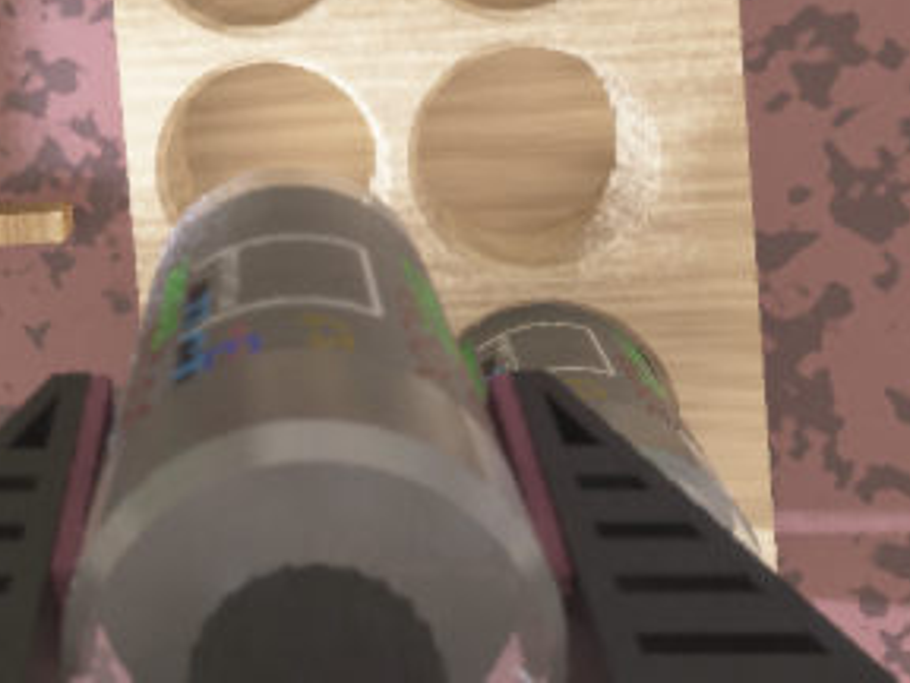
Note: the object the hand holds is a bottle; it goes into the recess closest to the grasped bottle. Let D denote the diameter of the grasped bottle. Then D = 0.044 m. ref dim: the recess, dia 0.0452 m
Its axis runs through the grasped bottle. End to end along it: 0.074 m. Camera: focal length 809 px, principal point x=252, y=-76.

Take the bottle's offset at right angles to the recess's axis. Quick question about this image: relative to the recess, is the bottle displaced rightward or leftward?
It's displaced rightward.
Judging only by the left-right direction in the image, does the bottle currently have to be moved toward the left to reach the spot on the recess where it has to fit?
Yes
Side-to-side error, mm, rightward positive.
7.6 mm
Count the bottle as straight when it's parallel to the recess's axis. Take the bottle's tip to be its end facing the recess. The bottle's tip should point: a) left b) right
b
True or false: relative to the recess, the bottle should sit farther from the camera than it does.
False
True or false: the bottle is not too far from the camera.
False
